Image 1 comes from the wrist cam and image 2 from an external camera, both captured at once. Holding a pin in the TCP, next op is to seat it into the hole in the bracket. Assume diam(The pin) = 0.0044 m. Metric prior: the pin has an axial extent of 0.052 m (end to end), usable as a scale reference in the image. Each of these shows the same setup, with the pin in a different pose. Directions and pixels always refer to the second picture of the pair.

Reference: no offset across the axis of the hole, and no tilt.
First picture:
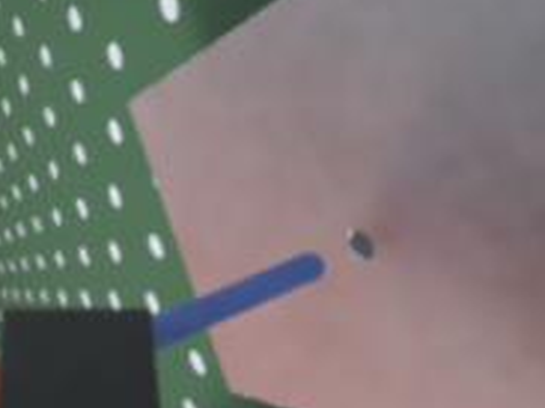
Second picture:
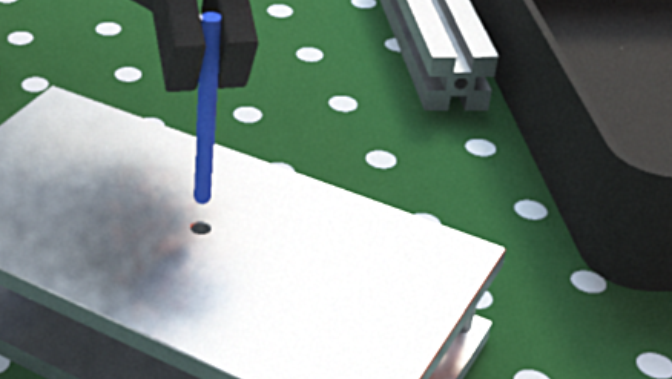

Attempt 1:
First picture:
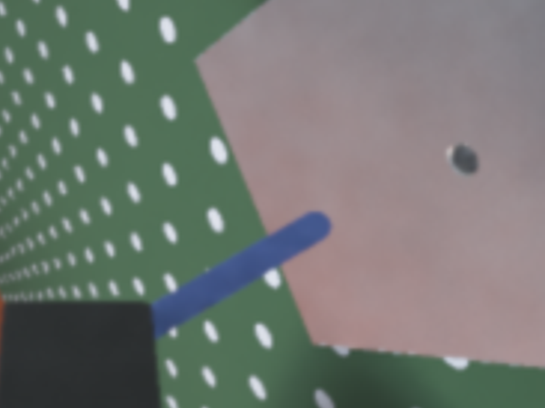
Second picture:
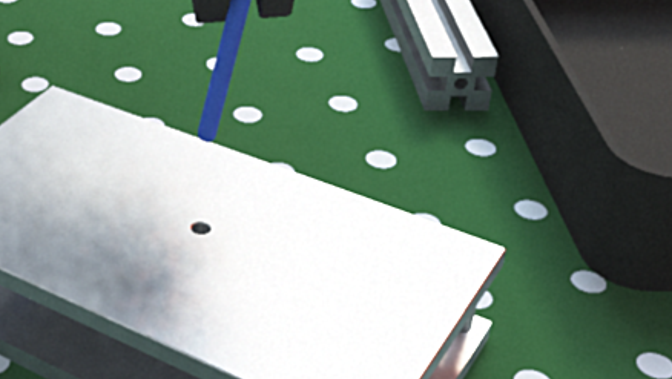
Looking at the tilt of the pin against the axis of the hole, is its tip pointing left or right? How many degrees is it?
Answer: Left, 10°

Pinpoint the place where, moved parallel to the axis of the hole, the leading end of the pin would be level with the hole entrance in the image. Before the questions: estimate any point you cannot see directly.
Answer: (200, 228)

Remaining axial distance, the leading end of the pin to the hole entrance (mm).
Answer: 26.3 mm

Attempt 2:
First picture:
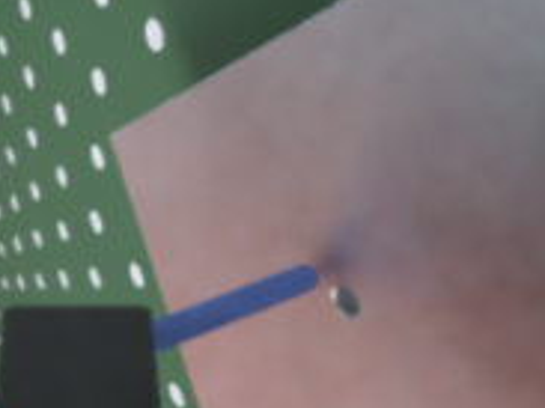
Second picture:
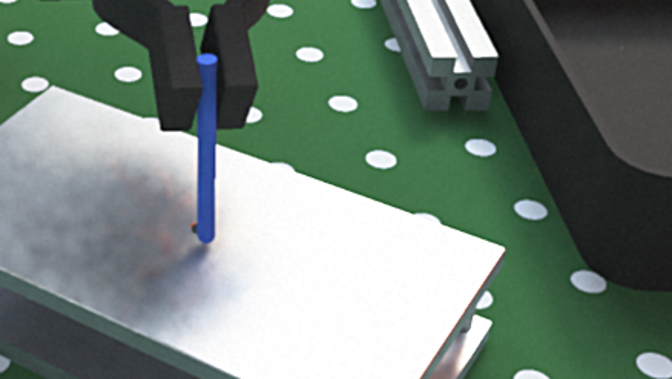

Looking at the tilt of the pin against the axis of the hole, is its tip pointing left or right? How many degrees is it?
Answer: Right, 2°

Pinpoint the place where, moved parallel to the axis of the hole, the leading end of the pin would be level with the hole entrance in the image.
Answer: (206, 243)

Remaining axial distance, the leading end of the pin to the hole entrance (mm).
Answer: 0.7 mm

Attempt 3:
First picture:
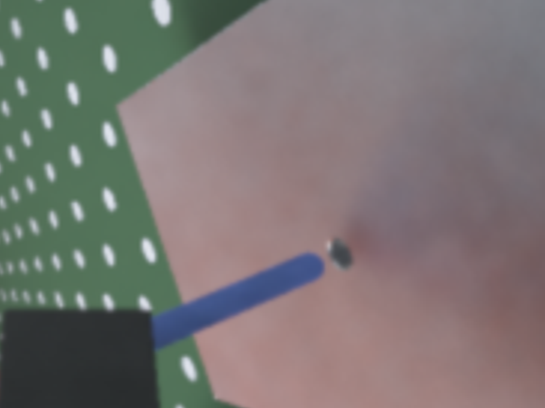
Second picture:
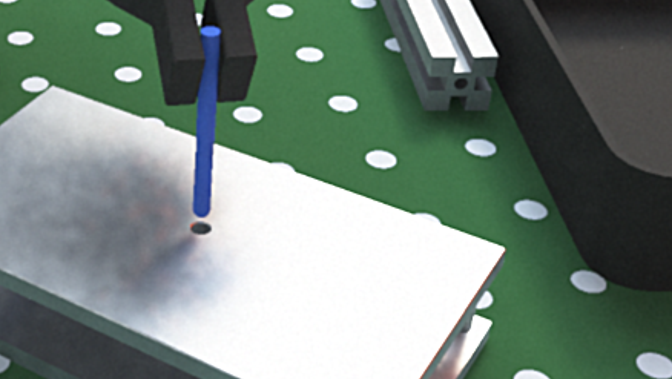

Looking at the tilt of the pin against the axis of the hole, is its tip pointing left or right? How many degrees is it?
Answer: 0°

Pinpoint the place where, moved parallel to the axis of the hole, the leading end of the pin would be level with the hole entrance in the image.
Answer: (200, 227)

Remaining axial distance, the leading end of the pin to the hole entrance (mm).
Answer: 3.7 mm
